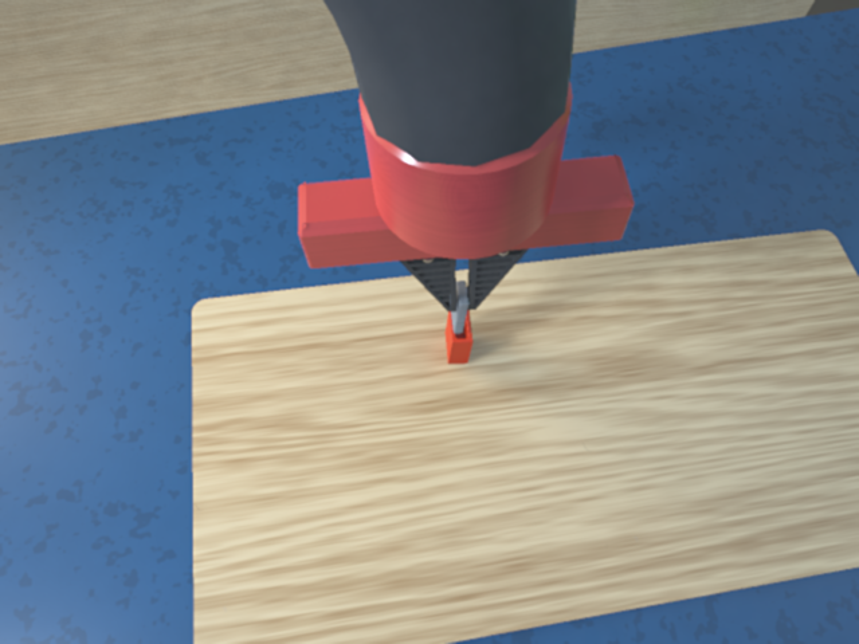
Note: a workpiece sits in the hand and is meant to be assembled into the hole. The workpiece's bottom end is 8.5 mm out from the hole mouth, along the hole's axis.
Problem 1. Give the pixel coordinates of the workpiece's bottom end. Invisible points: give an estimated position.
(456, 321)
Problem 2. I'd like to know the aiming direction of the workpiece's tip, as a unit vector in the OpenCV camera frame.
[-0.07, 0.51, 0.86]
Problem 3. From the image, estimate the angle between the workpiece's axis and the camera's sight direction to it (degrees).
32°
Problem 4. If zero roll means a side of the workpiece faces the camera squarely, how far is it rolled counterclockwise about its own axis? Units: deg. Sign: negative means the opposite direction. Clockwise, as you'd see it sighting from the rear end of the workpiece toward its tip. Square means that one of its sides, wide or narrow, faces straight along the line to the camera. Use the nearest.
+16
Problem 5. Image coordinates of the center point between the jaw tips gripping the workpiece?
(461, 306)
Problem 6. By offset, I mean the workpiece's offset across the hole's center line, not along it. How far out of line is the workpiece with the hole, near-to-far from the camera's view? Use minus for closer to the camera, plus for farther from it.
-3.1 mm
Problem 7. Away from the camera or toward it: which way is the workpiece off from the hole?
toward
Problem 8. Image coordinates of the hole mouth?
(460, 325)
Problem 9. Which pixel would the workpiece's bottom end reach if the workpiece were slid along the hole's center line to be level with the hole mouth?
(455, 329)
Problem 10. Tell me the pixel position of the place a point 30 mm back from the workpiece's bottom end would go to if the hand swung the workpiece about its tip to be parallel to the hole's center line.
(461, 294)
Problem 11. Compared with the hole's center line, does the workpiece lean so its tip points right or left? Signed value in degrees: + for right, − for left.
0
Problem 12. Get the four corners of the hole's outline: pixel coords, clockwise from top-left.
(453, 312), (465, 312), (468, 338), (456, 338)
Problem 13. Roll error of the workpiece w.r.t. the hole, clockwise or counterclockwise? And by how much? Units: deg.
counterclockwise, 1°
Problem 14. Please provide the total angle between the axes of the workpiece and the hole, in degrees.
2°
